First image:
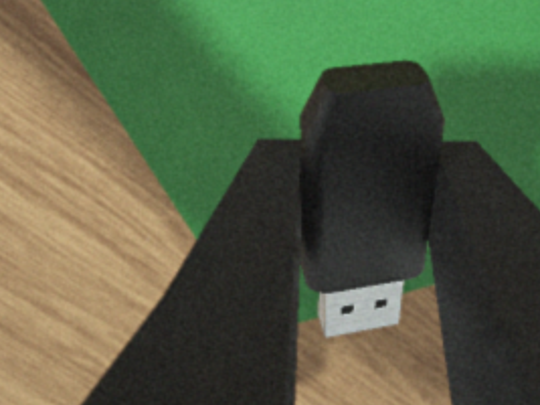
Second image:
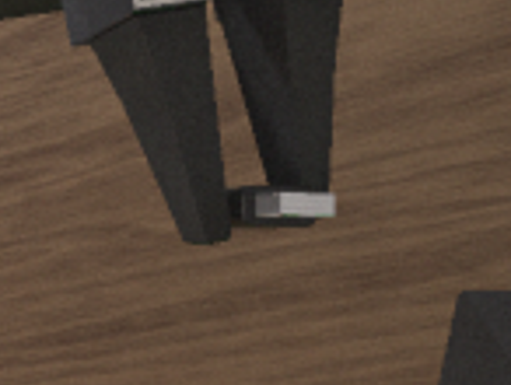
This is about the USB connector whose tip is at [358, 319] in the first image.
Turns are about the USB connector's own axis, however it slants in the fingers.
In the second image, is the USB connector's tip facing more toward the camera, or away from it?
toward
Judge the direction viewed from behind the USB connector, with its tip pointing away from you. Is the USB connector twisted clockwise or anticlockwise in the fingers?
anticlockwise
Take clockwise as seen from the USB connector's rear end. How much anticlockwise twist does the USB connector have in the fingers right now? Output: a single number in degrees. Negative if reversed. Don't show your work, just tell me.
13
